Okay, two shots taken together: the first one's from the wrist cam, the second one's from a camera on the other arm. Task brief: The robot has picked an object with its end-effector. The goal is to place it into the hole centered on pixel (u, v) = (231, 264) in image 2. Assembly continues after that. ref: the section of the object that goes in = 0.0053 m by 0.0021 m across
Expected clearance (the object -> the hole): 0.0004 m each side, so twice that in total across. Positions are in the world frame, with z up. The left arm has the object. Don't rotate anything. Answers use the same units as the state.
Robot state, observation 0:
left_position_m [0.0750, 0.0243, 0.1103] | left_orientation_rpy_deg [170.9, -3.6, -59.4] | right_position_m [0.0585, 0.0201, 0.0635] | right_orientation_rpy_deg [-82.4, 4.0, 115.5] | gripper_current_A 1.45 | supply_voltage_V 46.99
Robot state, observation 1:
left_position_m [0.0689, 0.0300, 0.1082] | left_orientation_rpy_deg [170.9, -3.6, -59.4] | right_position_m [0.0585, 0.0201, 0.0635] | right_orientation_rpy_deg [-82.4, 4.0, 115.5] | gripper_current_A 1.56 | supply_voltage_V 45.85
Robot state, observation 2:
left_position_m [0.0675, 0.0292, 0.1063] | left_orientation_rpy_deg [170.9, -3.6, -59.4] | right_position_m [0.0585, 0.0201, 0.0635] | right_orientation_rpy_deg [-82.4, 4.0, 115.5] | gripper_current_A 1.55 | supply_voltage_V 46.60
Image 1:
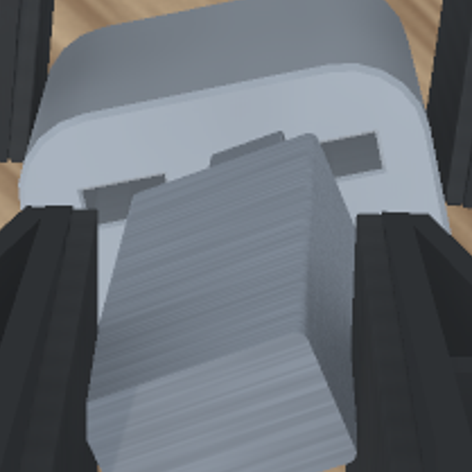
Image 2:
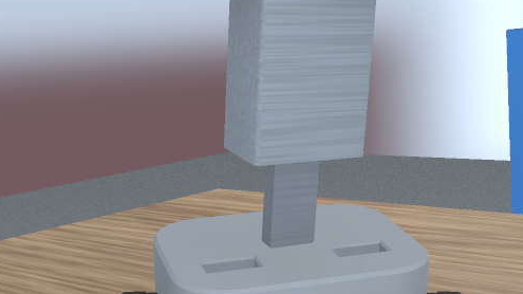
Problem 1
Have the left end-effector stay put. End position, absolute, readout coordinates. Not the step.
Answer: [0.0675, 0.0292, 0.1063]

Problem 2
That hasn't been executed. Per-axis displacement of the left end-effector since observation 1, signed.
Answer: [-0.0014, -0.0008, -0.0019]

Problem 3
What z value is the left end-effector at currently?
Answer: 0.1063
